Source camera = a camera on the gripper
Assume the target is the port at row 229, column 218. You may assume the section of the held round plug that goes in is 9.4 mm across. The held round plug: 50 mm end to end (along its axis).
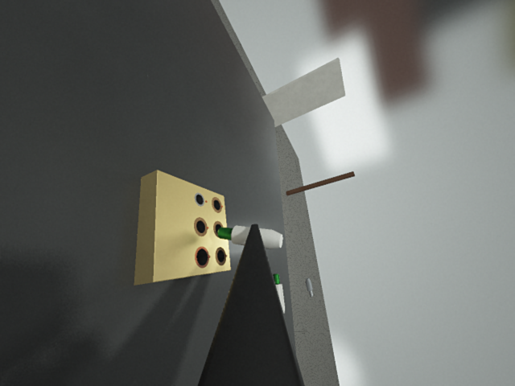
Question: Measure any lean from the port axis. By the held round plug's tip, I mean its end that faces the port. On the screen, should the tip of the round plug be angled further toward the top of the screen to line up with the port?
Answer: No
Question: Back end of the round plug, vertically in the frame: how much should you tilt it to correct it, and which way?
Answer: 19°, up
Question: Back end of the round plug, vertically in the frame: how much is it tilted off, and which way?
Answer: 19°, down
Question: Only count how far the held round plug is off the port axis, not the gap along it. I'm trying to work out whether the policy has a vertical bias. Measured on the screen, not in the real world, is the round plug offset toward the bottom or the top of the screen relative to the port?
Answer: Bottom
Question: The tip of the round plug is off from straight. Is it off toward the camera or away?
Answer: toward
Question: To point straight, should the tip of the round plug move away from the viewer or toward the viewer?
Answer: away
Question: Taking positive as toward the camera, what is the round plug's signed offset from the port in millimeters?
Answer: +13.2 mm
